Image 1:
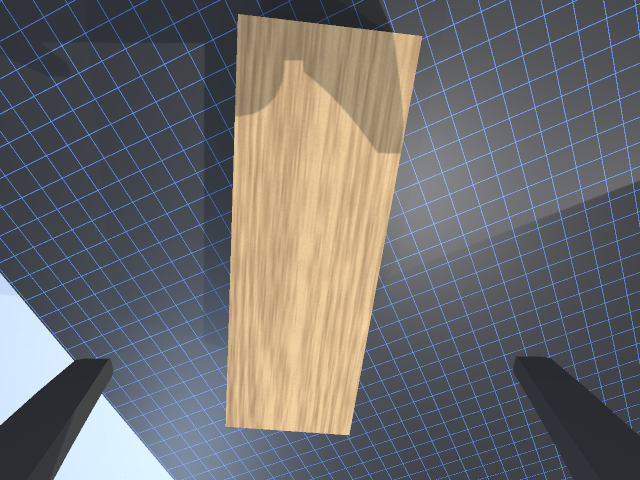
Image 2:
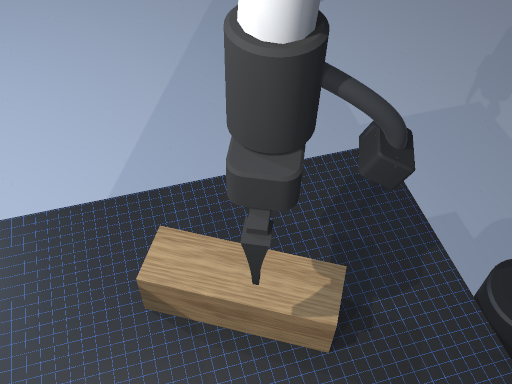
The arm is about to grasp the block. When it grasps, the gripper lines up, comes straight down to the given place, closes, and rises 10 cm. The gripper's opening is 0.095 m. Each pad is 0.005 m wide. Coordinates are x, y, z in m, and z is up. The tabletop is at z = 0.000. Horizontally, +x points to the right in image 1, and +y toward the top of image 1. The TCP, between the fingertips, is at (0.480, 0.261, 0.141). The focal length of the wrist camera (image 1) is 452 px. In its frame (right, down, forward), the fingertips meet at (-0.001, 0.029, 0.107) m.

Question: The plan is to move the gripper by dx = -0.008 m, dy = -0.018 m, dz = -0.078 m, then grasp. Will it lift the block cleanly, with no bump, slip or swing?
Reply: No
